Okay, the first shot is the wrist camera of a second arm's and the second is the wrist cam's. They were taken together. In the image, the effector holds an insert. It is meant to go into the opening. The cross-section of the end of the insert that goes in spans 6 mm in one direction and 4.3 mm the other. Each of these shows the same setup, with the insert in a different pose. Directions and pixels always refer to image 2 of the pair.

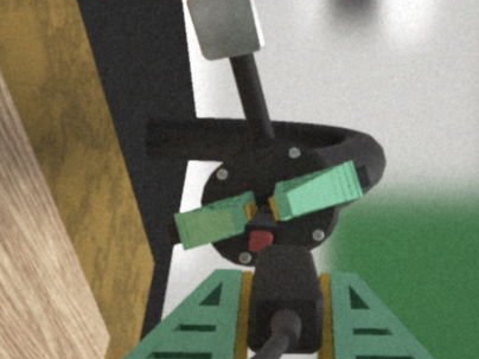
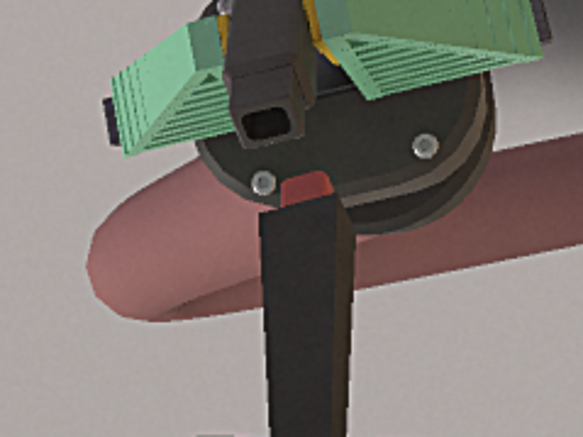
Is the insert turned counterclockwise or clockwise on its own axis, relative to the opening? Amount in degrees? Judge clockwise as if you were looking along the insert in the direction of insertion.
Counterclockwise, 2.8 degrees
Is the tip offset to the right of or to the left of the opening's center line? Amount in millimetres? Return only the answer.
Right, 6 mm
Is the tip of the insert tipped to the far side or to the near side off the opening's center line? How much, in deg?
Near side, 1.8 degrees
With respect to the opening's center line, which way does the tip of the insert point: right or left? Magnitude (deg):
Left, 0.7 degrees
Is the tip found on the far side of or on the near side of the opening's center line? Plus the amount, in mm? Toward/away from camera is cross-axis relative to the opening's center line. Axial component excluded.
Near side, 2 mm
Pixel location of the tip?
(307, 186)
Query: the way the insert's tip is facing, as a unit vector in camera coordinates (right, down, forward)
[-0.05, -0.59, 0.81]

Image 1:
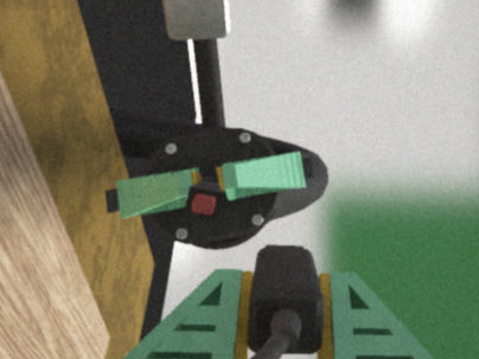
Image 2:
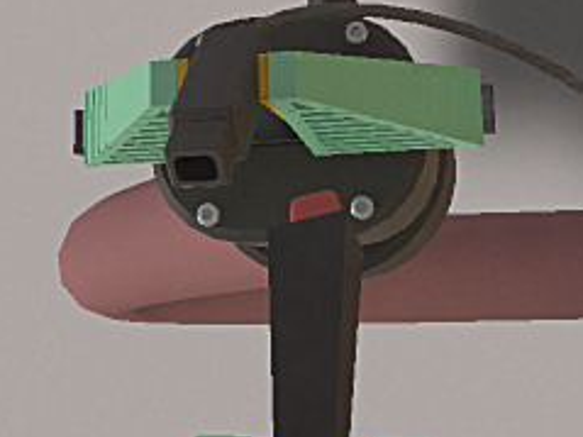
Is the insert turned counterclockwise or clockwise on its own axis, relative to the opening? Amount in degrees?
Counterclockwise, 8.8 degrees
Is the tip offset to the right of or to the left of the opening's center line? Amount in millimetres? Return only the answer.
Right, 18 mm
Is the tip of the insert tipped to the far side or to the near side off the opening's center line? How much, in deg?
Far side, 2.0 degrees
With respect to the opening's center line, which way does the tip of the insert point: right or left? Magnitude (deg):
Left, 5.6 degrees
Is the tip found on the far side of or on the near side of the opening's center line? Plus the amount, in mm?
Near side, 17 mm
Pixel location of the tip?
(316, 205)
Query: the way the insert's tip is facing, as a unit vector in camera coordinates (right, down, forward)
[-0.03, -0.53, 0.85]

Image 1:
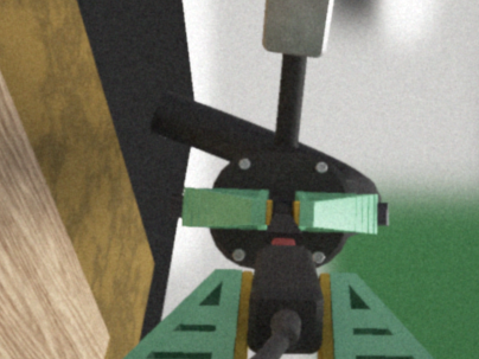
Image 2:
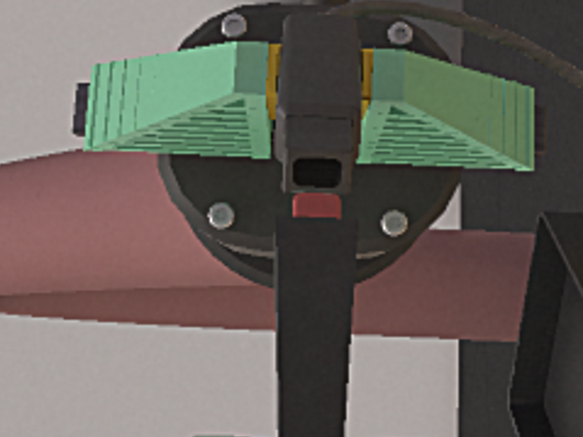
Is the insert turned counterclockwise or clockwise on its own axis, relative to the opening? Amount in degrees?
0.0 degrees
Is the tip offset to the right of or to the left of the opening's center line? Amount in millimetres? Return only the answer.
0 mm
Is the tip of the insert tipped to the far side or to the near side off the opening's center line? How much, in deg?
0.0 degrees
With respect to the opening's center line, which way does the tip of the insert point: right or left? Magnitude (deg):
0.0 degrees
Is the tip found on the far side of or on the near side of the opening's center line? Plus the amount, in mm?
0 mm
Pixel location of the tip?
(316, 205)
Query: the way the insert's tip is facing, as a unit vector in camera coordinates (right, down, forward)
[-0.03, -0.53, 0.85]

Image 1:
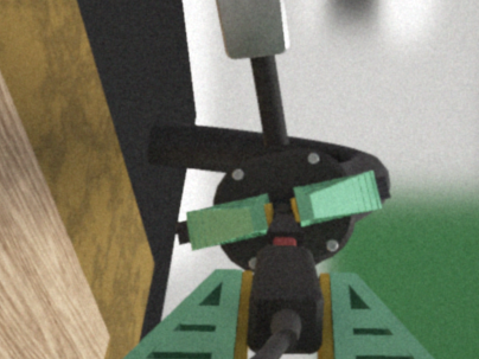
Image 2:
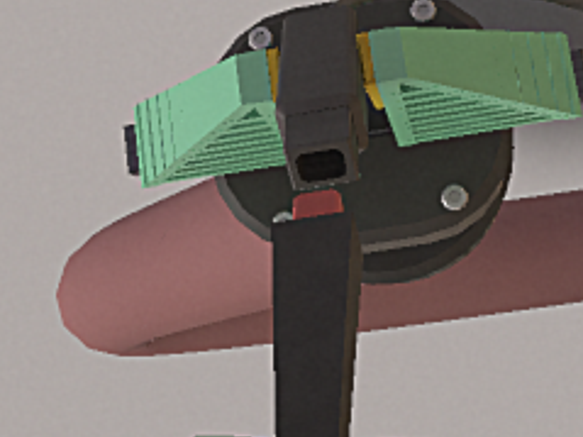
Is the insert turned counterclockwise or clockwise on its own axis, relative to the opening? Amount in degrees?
0.0 degrees
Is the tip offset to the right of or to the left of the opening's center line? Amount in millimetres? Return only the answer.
0 mm
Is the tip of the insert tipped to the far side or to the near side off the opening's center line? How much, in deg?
Near side, 0.3 degrees
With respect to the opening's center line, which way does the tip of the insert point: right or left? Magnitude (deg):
Right, 0.3 degrees
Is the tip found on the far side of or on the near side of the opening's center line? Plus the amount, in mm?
0 mm
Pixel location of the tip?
(318, 204)
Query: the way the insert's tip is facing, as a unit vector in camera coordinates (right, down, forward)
[-0.02, -0.53, 0.85]

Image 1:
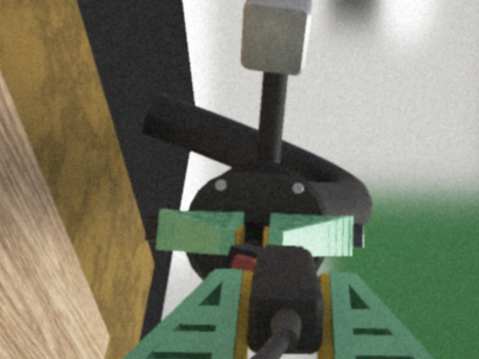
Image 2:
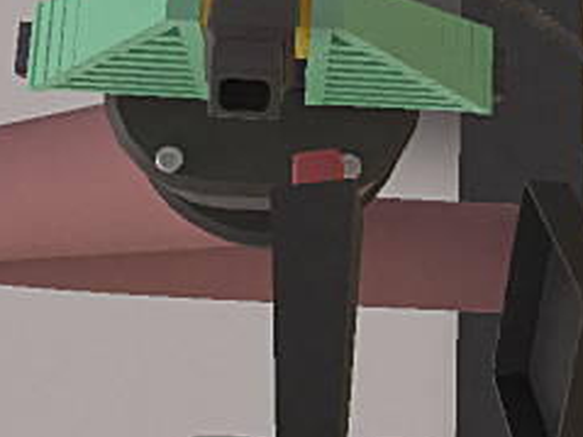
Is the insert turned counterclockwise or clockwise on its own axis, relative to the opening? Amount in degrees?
Counterclockwise, 12.7 degrees
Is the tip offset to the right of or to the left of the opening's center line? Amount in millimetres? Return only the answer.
Right, 10 mm
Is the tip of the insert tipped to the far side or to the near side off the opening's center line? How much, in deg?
Near side, 8.8 degrees
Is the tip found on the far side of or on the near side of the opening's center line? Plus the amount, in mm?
Far side, 4 mm
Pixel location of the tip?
(319, 162)
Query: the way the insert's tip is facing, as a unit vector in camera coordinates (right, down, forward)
[-0.01, -0.66, 0.75]
